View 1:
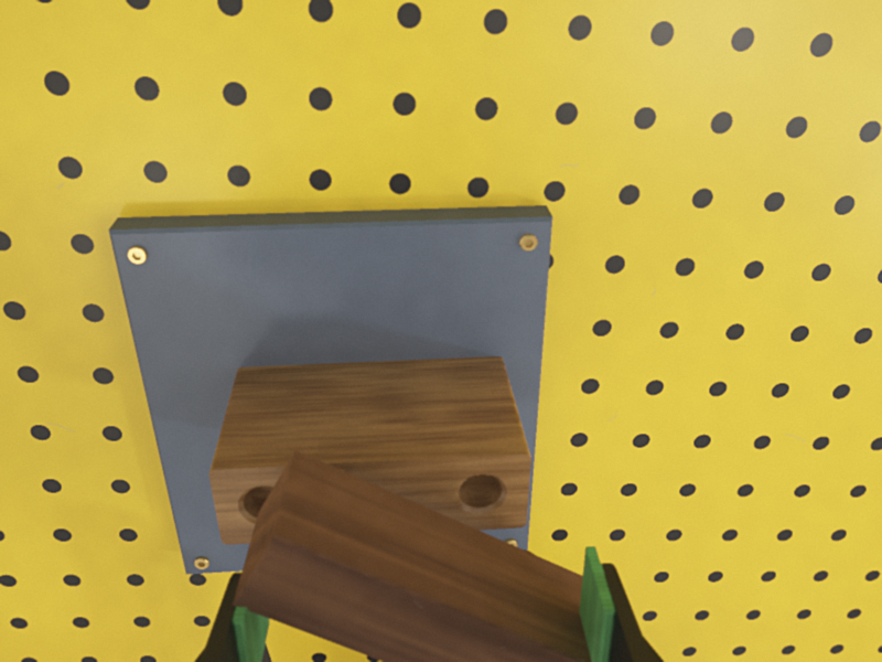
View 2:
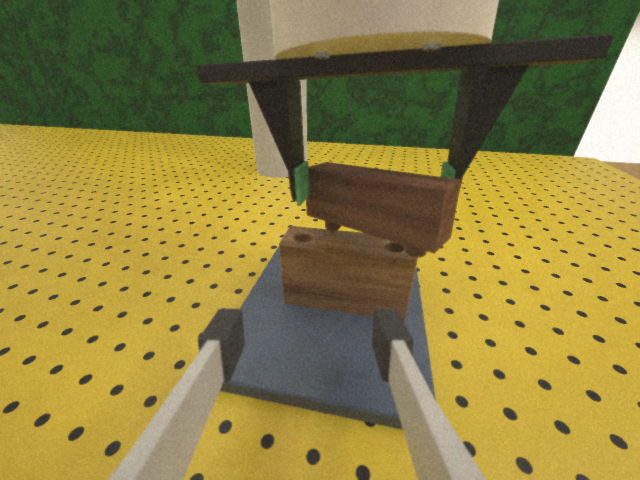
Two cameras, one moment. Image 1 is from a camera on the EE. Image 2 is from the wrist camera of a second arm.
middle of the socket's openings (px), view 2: x=347, y=241
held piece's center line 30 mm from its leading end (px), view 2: x=372, y=175

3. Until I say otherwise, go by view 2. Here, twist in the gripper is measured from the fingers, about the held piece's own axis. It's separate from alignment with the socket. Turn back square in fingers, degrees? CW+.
-30°

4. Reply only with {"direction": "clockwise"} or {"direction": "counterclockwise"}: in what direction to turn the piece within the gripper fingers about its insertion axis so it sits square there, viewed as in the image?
{"direction": "counterclockwise"}
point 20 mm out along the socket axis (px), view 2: x=349, y=203
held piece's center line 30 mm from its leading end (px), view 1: x=430, y=636

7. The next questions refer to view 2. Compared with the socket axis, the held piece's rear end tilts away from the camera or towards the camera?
away
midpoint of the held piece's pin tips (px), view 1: x=427, y=522

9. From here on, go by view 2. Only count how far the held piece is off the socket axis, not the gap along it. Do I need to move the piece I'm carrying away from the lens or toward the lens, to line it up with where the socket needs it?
I need to move it away from the lens.

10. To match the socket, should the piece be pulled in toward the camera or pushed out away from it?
Pushed out
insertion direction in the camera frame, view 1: [-0.08, -0.49, 0.87]
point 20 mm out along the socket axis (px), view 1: x=374, y=573

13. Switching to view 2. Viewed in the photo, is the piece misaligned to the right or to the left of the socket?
Right

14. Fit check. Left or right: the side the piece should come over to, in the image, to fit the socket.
Left
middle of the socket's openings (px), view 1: x=374, y=500

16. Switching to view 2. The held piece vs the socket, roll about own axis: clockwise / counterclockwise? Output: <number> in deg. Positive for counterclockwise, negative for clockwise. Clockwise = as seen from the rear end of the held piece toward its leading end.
-30

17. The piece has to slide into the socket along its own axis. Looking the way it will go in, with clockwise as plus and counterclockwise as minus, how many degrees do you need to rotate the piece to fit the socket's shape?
-30°
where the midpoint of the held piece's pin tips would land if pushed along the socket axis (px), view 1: x=426, y=508
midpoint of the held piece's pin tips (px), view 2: x=370, y=239
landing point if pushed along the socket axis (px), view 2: x=369, y=246

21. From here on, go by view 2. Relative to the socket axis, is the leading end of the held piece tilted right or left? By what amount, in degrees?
right, 3 degrees
